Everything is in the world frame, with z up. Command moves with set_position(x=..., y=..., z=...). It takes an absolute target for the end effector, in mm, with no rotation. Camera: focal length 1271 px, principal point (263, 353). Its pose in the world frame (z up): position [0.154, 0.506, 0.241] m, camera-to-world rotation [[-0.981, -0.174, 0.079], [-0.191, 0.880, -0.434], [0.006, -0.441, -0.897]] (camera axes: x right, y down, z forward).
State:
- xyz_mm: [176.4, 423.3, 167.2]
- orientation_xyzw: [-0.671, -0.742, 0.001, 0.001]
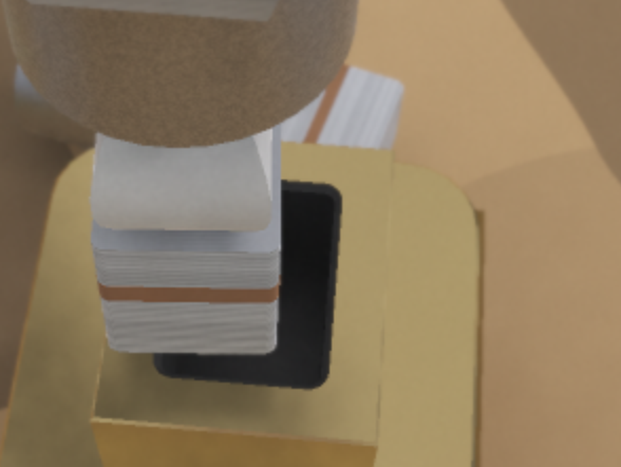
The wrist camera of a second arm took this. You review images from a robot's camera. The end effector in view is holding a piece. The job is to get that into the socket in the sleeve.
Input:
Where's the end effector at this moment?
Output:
[176.4, 423.3, 167.2]
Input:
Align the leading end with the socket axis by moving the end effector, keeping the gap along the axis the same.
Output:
set_position(x=170.4, y=419.5, z=167.2)
